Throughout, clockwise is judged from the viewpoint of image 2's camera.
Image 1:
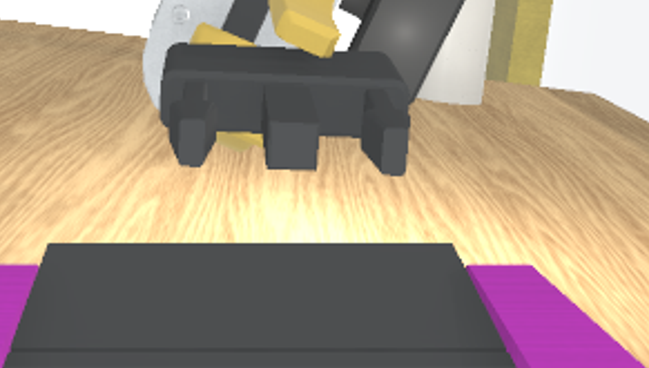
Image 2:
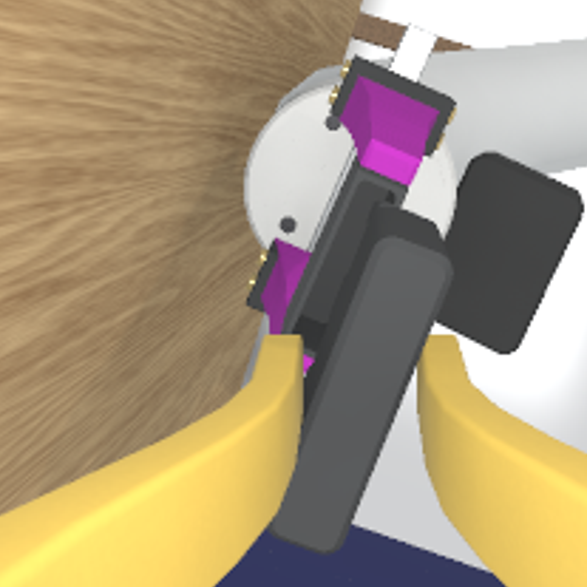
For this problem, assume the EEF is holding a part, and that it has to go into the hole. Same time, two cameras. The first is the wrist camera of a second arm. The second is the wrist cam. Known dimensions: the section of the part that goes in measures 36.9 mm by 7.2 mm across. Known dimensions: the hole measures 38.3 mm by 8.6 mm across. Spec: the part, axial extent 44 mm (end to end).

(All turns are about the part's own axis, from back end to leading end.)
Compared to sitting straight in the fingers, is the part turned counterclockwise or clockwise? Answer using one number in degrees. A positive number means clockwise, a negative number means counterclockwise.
21

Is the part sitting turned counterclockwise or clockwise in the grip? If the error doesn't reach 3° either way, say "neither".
Clockwise
